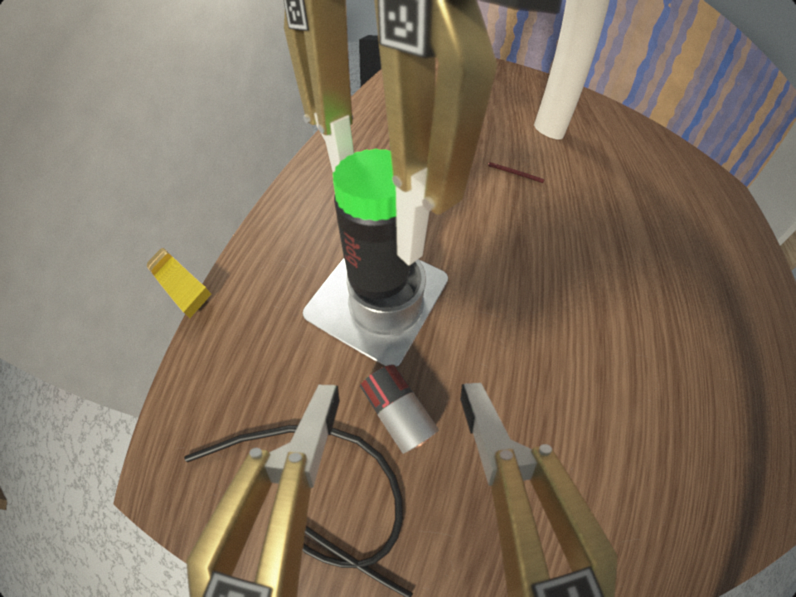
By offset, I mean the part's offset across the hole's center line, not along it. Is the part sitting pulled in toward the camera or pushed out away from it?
Pushed out away from the camera, 2.0 mm.
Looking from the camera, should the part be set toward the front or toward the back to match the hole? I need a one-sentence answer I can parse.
It should be set toward the front.
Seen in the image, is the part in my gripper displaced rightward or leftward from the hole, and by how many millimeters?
Leftward, 5.0 mm
